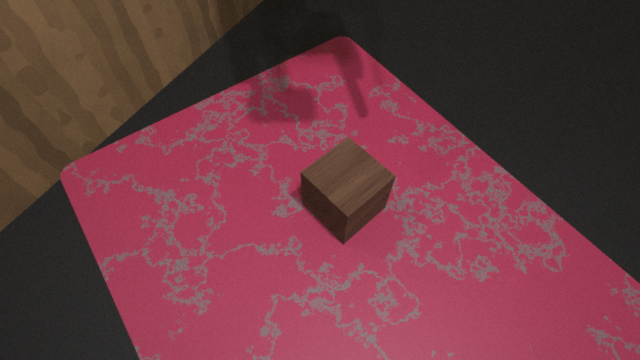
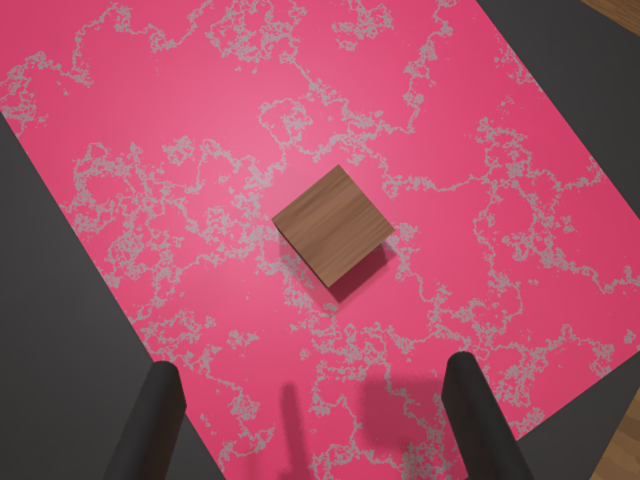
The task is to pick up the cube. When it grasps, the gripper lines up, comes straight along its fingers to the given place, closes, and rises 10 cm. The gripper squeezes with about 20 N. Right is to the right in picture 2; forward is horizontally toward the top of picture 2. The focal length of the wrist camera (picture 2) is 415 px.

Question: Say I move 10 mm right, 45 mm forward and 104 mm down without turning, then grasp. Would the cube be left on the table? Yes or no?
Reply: Yes

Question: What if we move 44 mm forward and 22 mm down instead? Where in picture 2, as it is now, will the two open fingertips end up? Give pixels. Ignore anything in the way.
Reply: [206, 243] and [420, 238]

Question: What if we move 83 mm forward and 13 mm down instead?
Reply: [204, 132] and [423, 128]

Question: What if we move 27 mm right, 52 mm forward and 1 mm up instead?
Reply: [277, 213] and [523, 207]

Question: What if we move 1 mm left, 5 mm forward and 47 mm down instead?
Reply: [216, 345] and [404, 339]

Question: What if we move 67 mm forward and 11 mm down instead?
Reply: [200, 175] and [426, 170]

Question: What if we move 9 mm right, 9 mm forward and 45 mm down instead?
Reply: [240, 334] and [428, 329]

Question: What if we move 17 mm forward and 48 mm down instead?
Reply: [220, 315] and [405, 310]

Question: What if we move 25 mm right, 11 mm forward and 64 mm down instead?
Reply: [283, 325] and [452, 320]
